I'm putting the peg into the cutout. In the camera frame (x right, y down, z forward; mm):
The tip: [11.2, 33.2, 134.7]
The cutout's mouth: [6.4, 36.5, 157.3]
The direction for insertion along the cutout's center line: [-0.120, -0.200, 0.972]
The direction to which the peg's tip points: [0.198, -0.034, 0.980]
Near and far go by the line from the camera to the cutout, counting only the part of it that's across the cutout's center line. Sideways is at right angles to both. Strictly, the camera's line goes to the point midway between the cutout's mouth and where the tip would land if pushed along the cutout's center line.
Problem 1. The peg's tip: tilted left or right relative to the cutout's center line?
right
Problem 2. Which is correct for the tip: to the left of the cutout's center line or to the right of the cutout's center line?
right
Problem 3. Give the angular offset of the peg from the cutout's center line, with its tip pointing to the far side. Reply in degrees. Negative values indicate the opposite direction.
16
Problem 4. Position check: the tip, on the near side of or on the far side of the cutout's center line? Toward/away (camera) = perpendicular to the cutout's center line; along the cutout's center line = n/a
near side
